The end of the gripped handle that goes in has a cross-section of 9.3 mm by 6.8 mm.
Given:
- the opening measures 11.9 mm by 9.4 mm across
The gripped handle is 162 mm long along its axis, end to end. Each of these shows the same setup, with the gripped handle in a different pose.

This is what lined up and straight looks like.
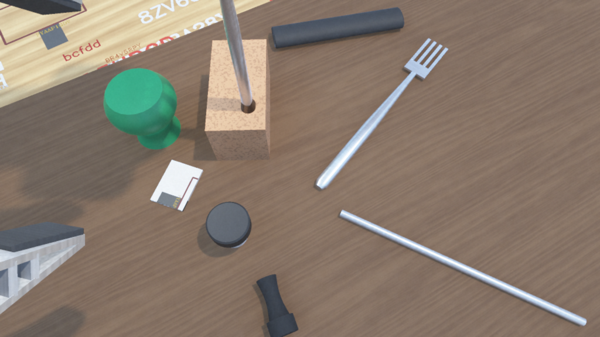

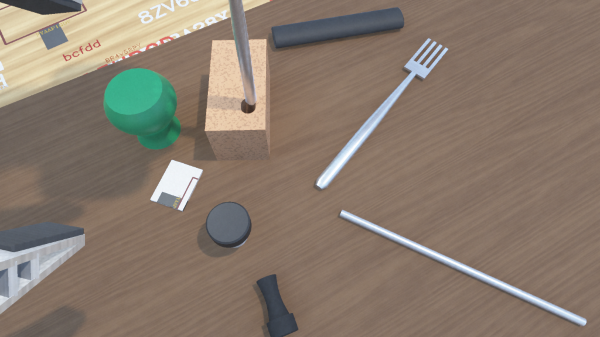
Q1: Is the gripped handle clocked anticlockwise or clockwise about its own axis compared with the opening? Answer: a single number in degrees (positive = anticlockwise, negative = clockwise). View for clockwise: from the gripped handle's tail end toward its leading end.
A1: +2
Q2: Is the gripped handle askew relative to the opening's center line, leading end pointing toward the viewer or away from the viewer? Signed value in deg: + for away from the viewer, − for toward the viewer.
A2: 0
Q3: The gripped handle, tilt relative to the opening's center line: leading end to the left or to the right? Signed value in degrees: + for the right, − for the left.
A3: -1
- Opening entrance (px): (248, 105)
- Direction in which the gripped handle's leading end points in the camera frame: [-0.02, 0.43, 0.90]
